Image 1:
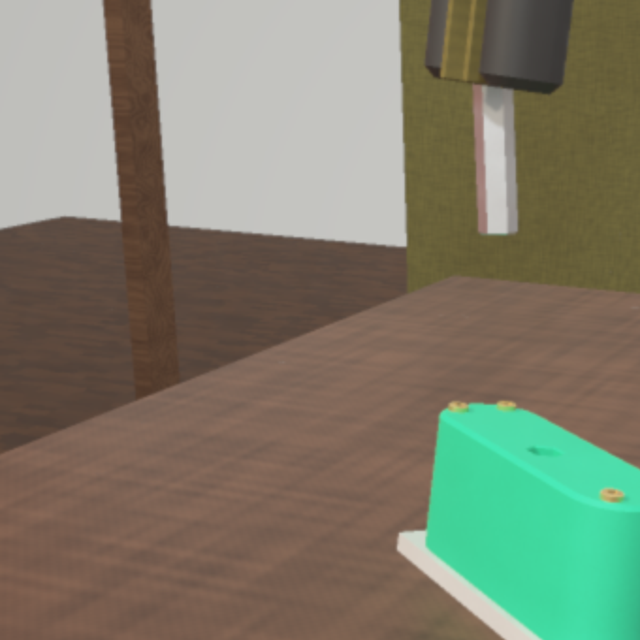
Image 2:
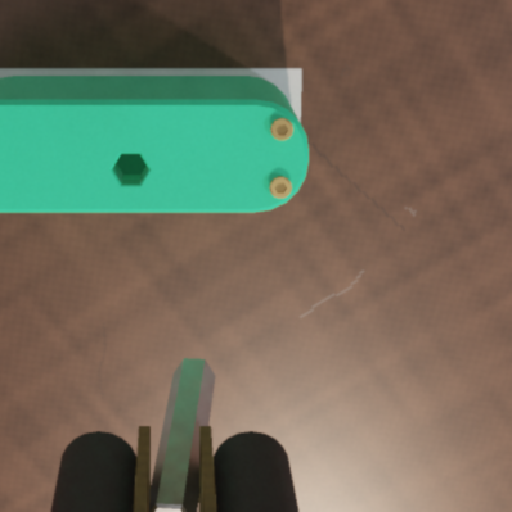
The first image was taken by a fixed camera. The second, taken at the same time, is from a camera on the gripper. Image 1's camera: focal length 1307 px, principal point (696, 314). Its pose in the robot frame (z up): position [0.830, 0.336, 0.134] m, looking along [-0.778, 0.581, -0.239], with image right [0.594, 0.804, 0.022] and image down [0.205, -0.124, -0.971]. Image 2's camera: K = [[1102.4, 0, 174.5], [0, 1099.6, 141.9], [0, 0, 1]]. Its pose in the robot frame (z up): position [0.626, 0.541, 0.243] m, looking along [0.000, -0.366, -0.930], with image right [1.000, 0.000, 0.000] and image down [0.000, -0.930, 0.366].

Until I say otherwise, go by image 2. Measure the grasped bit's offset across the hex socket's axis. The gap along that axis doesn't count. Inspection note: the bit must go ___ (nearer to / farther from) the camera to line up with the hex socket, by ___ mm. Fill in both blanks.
Nearer to, 22.1 mm
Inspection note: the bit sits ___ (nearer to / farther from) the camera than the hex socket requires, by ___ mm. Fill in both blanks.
Farther from, 22.1 mm
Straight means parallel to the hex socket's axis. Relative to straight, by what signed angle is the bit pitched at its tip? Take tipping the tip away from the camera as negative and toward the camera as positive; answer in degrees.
+7.1°
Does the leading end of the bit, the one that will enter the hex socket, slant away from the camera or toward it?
toward
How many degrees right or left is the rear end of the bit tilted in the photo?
5.8° left.
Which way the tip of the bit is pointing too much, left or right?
It points too much to the right.
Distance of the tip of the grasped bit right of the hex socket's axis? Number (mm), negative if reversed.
12.7
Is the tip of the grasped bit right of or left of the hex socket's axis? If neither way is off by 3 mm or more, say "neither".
right
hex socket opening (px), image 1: (545, 451)
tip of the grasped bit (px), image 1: (498, 234)
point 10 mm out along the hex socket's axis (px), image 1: (551, 401)
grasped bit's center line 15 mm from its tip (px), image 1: (495, 147)
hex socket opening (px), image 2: (130, 169)
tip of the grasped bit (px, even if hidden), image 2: (194, 373)
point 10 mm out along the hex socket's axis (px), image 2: (128, 182)
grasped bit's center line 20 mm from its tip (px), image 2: (182, 447)
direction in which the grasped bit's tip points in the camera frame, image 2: [0.11, -0.34, 0.94]
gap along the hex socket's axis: 43.6 mm
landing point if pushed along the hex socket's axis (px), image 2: (190, 279)
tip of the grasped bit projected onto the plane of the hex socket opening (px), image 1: (469, 475)
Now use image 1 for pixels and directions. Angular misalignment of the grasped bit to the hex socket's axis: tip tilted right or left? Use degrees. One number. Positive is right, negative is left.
9.0
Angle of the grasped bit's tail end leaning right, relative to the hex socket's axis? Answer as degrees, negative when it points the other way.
-9.0
